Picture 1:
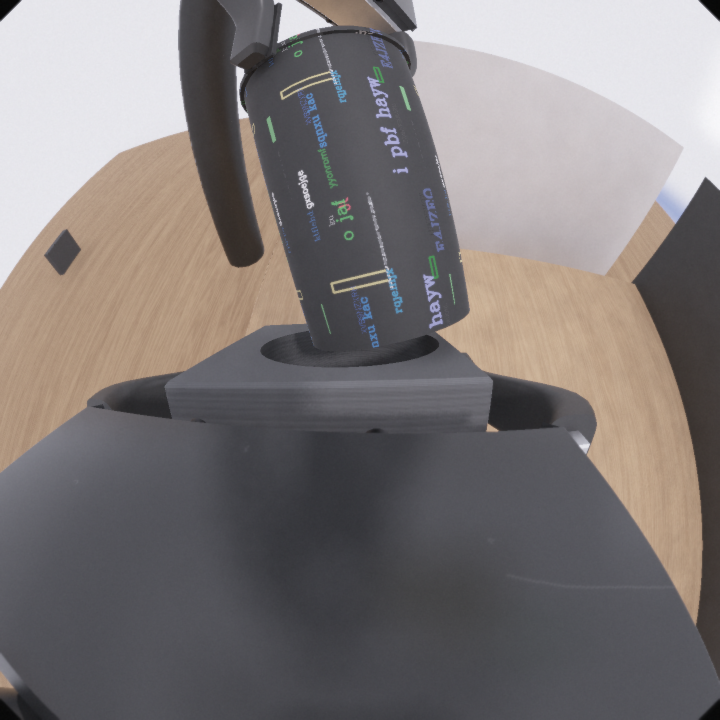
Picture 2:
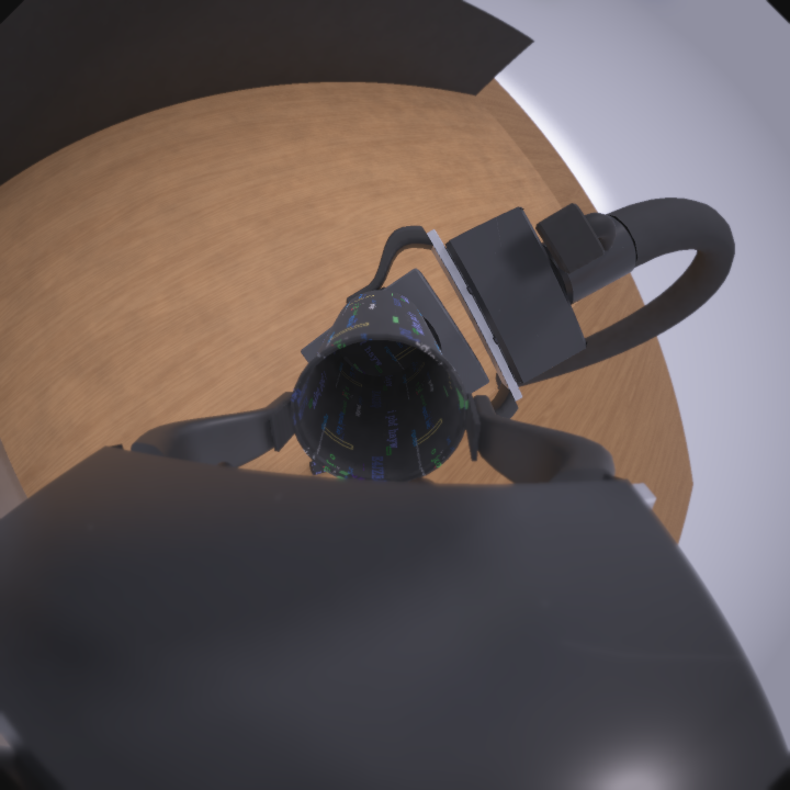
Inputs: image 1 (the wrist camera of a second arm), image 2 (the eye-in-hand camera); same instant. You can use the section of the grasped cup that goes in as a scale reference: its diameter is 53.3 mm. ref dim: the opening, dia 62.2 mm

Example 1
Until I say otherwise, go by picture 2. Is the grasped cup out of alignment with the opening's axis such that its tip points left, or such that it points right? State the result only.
Left

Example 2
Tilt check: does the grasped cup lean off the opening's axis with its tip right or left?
Left

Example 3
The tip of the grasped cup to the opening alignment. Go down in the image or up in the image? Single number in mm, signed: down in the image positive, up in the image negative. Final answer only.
+13.6

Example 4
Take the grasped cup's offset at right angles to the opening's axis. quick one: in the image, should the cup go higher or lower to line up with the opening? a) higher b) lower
b

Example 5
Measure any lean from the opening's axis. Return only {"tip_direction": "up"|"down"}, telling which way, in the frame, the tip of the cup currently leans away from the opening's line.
{"tip_direction": "up"}
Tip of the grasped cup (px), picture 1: (390, 322)
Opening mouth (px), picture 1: (349, 341)
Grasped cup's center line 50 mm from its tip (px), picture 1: (353, 177)
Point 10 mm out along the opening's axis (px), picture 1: (348, 313)
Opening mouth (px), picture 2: (390, 356)
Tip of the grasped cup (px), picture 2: (380, 335)
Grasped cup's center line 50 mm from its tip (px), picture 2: (379, 370)
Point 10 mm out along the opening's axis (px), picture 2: (388, 359)
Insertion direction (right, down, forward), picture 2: [0.12, -0.32, 0.94]
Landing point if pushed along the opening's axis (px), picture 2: (382, 333)
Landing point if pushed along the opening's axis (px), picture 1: (390, 342)
